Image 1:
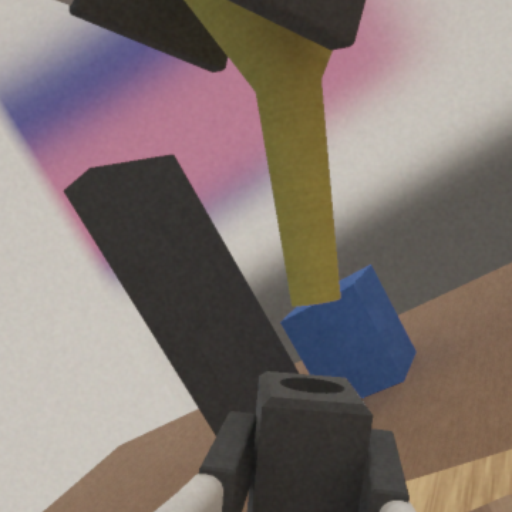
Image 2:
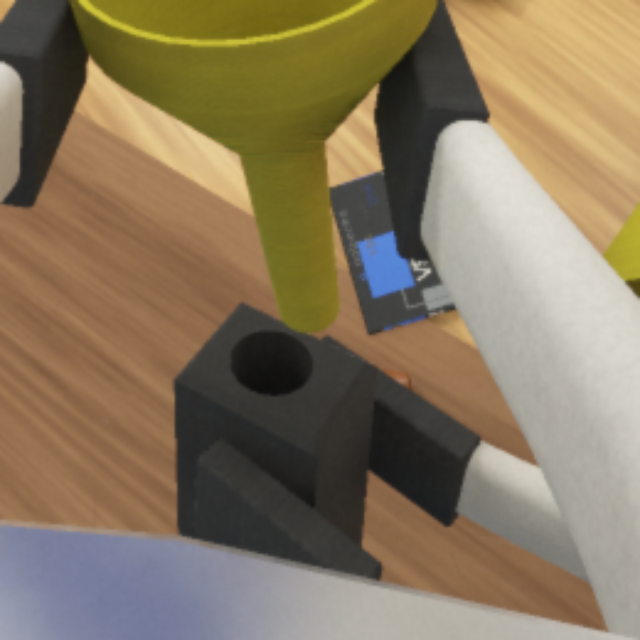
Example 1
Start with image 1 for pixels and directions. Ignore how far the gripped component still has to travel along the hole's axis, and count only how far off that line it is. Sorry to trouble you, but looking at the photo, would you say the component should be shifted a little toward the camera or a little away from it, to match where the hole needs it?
away

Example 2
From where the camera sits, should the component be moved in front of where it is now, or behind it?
behind

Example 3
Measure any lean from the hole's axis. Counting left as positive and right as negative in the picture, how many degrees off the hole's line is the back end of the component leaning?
14°

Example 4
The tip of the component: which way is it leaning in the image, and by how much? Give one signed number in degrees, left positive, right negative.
-14°

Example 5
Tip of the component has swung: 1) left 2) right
2

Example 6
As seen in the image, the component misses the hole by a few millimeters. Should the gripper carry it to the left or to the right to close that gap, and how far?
To the right, 1.1 mm

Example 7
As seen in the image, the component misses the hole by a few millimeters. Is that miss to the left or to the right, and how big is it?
To the left, 1.1 mm
